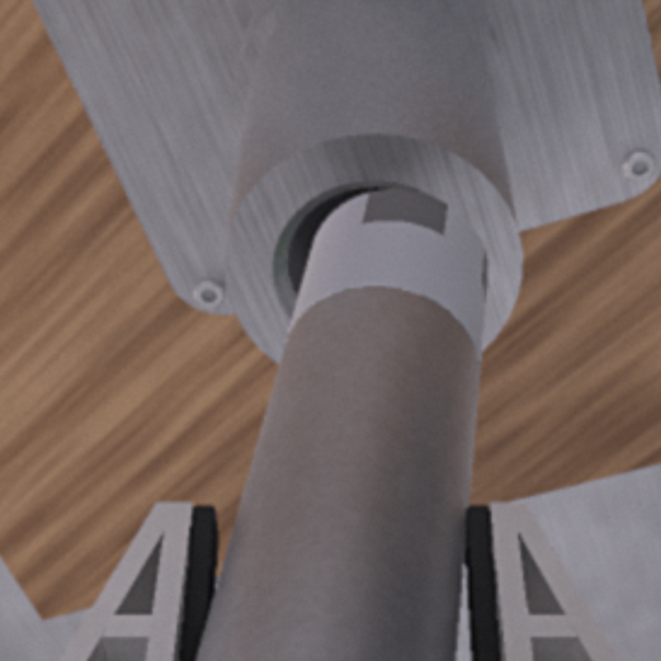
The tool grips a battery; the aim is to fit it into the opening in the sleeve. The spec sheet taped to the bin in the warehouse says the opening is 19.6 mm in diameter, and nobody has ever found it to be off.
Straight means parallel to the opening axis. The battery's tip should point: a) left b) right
a
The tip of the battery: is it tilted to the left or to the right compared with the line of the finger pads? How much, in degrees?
Right, 7 degrees
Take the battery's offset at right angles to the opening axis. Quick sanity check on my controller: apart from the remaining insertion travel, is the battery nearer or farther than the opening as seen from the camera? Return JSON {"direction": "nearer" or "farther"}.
{"direction": "nearer"}
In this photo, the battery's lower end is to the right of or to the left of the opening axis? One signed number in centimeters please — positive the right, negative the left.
0.28
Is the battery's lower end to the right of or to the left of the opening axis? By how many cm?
Right, 0.28 cm
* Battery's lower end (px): (399, 268)
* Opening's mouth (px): (373, 272)
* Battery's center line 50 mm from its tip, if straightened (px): (415, 610)
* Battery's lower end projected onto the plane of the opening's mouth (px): (396, 207)
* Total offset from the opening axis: 0.85 cm
